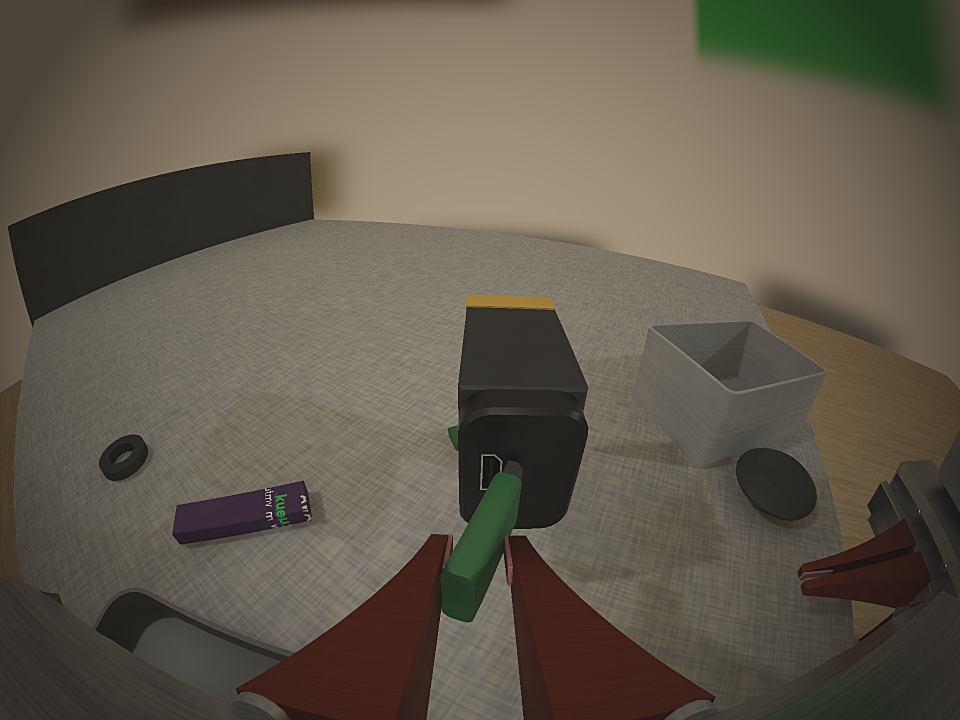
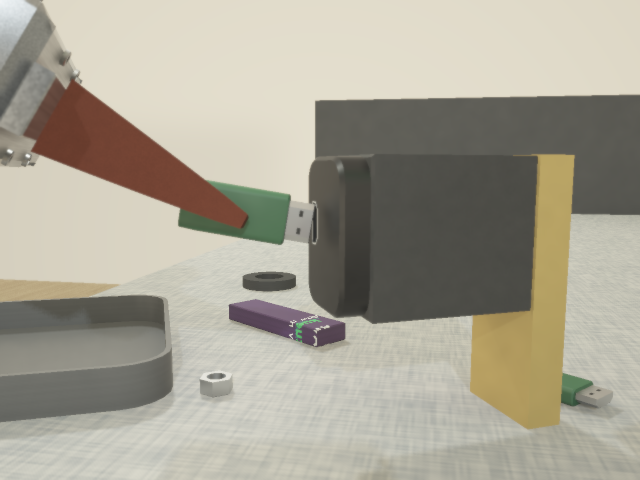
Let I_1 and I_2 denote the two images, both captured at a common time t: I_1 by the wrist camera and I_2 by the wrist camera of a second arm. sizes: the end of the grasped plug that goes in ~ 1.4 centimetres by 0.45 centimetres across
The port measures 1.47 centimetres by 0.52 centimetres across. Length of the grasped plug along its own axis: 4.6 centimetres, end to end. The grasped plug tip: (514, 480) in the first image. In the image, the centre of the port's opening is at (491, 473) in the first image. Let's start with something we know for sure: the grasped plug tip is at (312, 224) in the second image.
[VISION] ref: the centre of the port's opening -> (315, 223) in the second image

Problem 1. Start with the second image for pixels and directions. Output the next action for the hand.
Tilt the grasped plug's tail end 11° toward the bottom of the picture and 18° to the near side, pivoting on its tip. Shift the grasped plug 0.7 cm to the far side. Then slide it straight in.
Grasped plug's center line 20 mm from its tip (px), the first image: (494, 523)
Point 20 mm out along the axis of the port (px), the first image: (491, 525)
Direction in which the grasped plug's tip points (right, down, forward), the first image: [0.33, -0.30, 0.90]
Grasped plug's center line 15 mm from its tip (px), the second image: (270, 217)
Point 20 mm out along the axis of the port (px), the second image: (261, 224)
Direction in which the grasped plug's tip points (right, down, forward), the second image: [0.99, 0.17, 0.00]
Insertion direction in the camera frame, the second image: [0.95, -0.04, 0.30]
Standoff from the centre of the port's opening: 0.3 cm
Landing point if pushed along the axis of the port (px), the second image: (320, 223)
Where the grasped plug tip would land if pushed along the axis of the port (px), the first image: (513, 472)

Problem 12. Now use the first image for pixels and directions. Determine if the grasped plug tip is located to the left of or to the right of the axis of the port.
Right

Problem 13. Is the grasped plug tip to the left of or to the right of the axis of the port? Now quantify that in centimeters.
0.7 cm right
